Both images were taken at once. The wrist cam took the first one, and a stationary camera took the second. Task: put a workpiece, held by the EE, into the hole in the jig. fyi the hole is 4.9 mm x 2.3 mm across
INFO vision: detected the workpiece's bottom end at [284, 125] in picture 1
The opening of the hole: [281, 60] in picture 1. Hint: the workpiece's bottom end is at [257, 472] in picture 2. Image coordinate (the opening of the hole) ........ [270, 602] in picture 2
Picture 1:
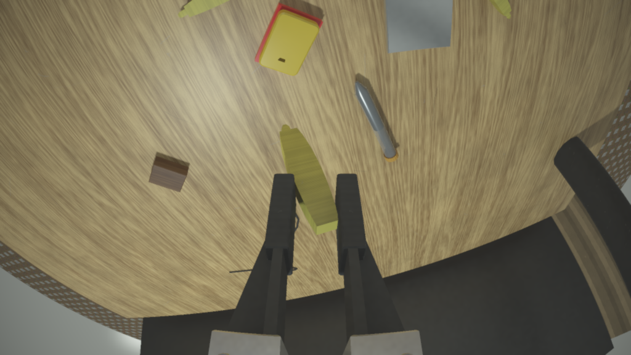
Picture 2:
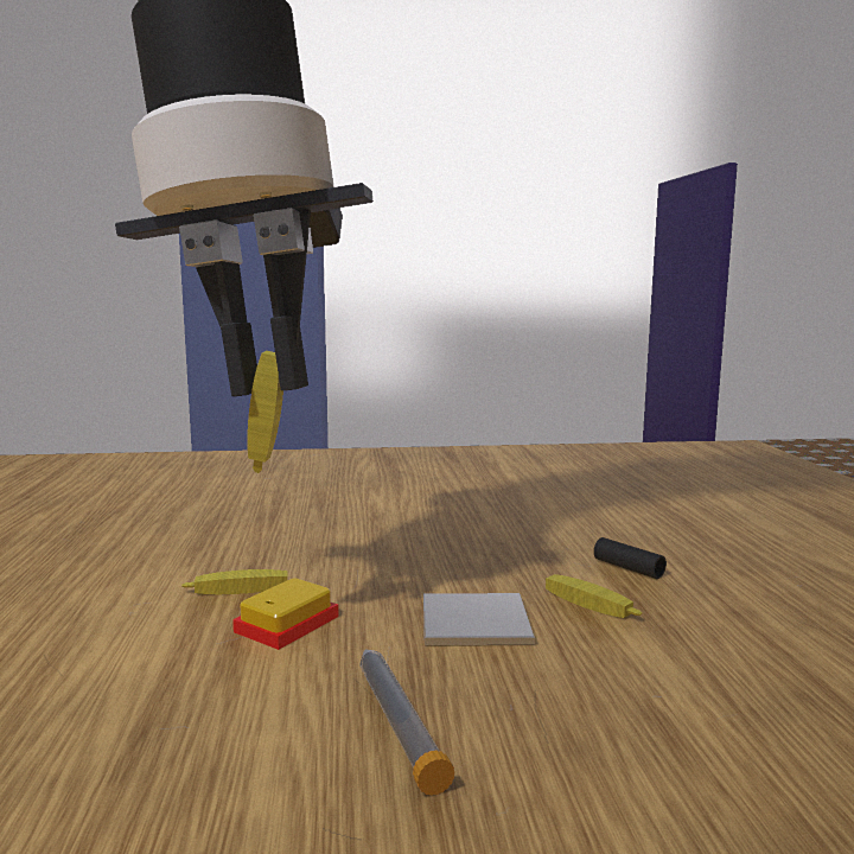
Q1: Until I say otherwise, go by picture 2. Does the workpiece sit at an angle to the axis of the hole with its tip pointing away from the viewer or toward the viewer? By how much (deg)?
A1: away, 8°
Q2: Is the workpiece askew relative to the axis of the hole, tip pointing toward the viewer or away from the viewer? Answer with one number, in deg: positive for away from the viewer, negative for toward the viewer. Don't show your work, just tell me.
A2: 8
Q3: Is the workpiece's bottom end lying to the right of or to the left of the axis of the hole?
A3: left
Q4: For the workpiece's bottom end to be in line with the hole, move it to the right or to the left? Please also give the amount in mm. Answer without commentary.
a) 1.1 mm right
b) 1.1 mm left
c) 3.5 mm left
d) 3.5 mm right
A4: d
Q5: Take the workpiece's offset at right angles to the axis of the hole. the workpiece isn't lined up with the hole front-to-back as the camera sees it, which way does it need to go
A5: back, away from the camera
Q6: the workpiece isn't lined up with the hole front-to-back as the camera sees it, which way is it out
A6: forward, toward the camera
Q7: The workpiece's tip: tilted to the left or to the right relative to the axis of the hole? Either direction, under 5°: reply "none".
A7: left
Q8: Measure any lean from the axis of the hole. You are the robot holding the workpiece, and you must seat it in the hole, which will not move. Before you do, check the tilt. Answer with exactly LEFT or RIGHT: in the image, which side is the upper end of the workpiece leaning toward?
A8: RIGHT
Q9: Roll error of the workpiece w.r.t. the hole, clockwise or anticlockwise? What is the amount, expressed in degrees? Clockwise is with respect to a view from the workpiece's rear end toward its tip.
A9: Unclear from this view: somewhere between 19° anticlockwise and 57° anticlockwise. A closer look or another angle would help.
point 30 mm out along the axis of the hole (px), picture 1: [284, 80]
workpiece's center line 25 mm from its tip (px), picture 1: [300, 163]
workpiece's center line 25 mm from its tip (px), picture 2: [263, 421]
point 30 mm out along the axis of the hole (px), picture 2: [267, 543]
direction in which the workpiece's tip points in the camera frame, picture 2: [-0.19, 0.94, 0.29]
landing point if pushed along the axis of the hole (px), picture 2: [262, 606]
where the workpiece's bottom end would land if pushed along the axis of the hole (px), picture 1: [279, 66]
